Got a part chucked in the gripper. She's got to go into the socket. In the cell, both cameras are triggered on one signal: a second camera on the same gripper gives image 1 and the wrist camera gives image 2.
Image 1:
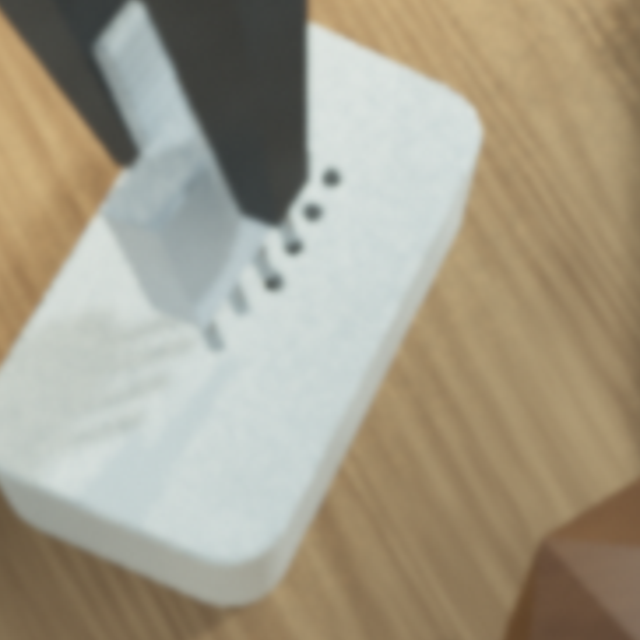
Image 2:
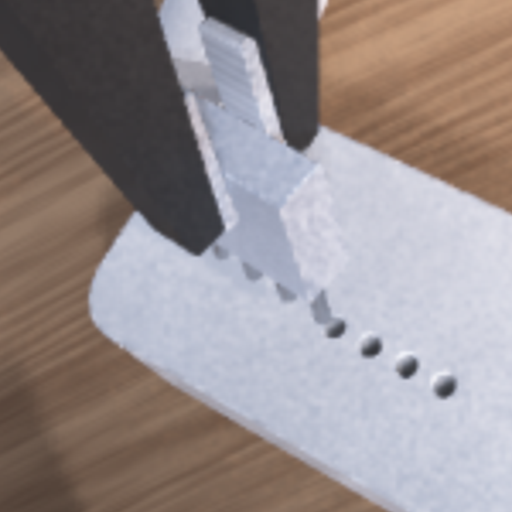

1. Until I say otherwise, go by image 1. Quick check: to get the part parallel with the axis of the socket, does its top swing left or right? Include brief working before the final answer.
Bottom at (253, 289)
20 mm back along its center line: (206, 171)
If it were straight, that would be at (250, 194)
The difference has a component of 44.5 px left
At about 10.97 px/mm, that's 44.5 / 10.97 = 4.1 mm
Its top leans asin(4.1 / 20) = 12° that way, so its bottom points right
=> Right
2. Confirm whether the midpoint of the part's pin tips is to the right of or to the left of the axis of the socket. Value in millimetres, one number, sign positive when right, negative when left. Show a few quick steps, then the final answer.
Bottom at (253, 289), socket at (302, 228)
Gap along the axis ≈ 7.7 mm
Pushed straight in, it lands at (254, 320)
Its miss has a component of 47.2 px left
Scale that way ≈ 9.02 px/mm
Offset = 47.2 / 9.02 = 5.2 mm
=> -5.2
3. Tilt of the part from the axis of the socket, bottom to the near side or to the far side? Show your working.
Bottom at (253, 289)
20 mm back along its center line: (206, 171)
If it were straight, that would be at (250, 194)
The difference has a component of 24.2 px to the far side
At about 9.38 px/mm, that's 24.2 / 9.38 = 2.6 mm
Its top leans asin(2.6 / 20) = 7° that way, so its bottom points to the near side
=> Near side
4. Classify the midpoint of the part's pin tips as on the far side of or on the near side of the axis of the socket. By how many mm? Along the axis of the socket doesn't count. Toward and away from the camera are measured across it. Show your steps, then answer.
Image 1: bottom at (253, 289), socket at (302, 228)
Image 2: bottom at (271, 284), socket at (387, 355)
Let g be the gap along the axis, d the offset away from image 1's camera, and s the offset to the right in image 1
s ≈ -5.2 mm
In image 1 it looks -6.8 mm out along the axis: 0.48 g + 0.88 d + 0.03 s = -6.8
In image 2 it looks 14.3 mm out along the axis: 0.45 g - 0.65 d - 0.62 s = 14.3
Solving: g = 7.7 mm, d = -11.7 mm
=> Near side, 11.7 mm
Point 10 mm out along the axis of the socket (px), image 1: (303, 184)
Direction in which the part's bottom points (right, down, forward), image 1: [0.00, 0.42, 0.91]
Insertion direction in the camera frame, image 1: [-0.21, 0.30, 0.93]
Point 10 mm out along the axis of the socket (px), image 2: (359, 323)
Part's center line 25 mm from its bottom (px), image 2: (219, 139)
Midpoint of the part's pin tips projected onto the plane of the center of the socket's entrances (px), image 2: (296, 309)
